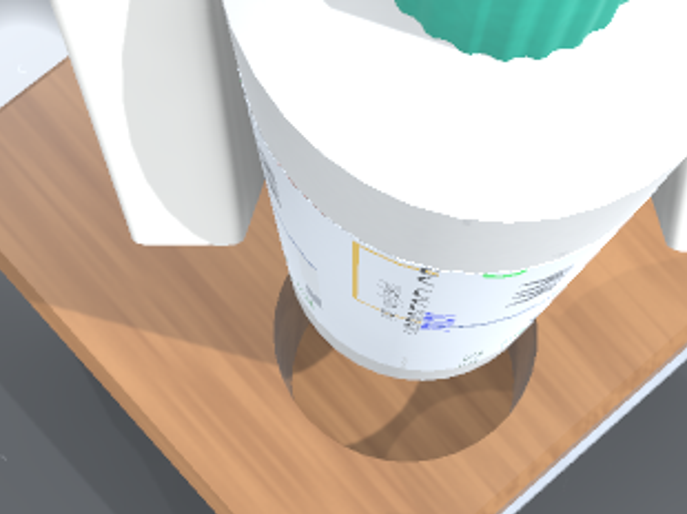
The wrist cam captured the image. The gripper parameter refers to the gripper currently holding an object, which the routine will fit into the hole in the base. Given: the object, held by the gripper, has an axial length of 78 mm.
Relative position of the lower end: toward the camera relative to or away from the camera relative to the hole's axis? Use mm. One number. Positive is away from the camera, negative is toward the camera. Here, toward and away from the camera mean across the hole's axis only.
4.6
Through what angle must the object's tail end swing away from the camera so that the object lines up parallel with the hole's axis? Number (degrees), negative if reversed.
7
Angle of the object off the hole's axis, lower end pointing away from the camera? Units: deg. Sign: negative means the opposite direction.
7
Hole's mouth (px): (406, 331)
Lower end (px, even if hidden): (418, 252)
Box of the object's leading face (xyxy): [305, 139, 529, 365]
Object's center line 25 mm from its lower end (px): (437, 181)
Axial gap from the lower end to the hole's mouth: 16.1 mm
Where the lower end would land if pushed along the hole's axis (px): (414, 299)
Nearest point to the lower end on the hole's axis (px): (409, 289)
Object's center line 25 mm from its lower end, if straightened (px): (426, 148)
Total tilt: 7°
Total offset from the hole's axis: 4.7 mm
